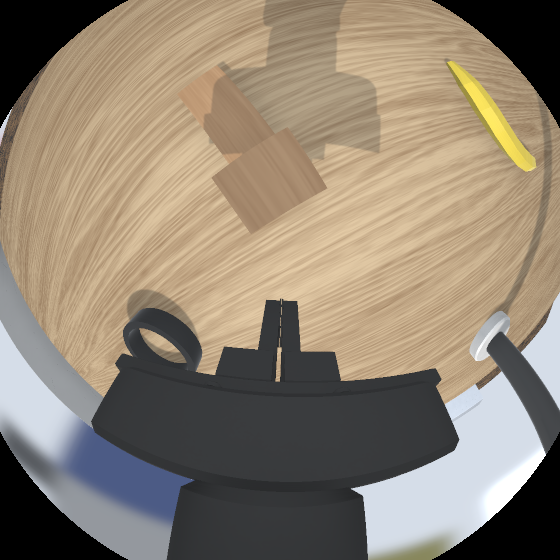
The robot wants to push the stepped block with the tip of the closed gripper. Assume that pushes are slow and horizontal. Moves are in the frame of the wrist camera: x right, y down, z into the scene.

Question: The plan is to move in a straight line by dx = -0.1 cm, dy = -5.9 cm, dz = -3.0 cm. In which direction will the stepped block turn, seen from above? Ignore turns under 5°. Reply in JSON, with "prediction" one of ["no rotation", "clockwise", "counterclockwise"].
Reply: {"prediction": "counterclockwise"}
